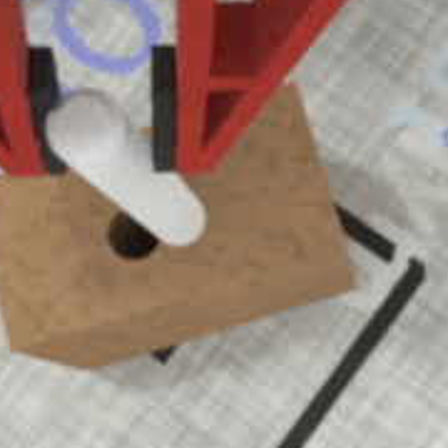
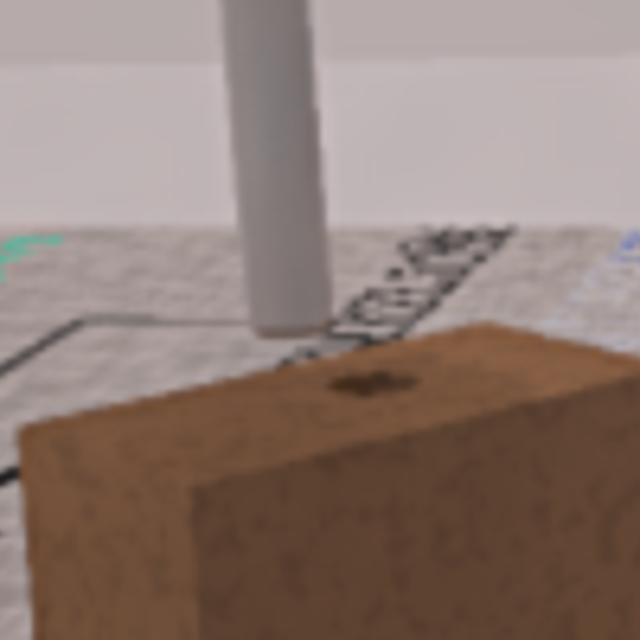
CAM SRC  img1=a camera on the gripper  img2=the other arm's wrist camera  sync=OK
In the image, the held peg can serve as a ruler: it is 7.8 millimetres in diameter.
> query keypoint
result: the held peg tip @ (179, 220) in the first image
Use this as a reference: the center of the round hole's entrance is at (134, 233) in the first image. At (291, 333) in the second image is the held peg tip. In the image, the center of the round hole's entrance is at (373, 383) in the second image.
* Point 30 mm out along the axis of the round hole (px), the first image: (88, 195)
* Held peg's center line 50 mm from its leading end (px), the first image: (112, 153)
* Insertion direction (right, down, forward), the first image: [0.12, 0.13, 0.98]
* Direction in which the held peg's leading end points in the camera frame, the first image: [0.10, 0.10, 0.99]
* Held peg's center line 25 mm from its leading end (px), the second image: (268, 47)
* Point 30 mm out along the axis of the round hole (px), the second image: (357, 47)
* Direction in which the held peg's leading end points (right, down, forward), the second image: [0.07, 0.97, 0.21]
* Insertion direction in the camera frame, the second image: [0.04, 0.97, 0.23]
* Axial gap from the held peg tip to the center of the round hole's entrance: 5.7 mm
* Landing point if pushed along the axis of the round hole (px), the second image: (294, 397)
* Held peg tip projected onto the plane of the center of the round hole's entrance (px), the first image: (185, 226)

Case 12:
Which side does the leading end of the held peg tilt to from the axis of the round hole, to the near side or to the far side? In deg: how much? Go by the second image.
Near side, 1.3°

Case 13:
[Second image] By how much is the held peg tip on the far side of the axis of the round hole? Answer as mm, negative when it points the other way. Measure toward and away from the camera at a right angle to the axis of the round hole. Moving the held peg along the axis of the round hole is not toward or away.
-3.5
